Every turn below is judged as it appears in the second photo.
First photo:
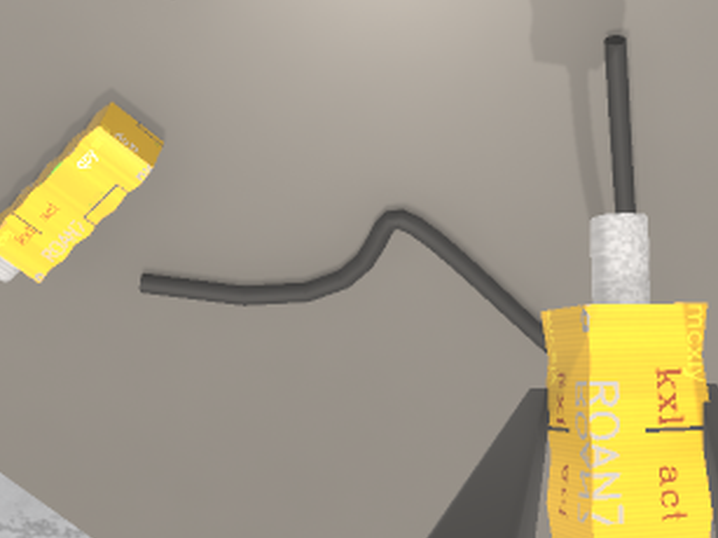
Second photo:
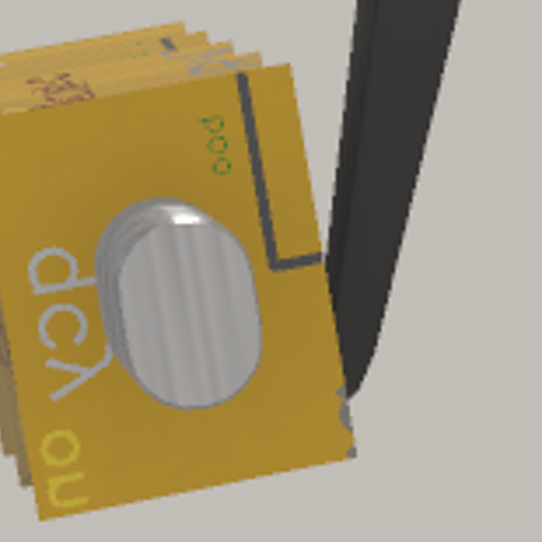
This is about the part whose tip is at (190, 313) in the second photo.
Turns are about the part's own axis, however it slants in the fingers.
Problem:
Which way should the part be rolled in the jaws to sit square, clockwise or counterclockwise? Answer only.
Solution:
Clockwise

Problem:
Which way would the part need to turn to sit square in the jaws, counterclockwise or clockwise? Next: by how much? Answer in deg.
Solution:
Clockwise, 19.3°
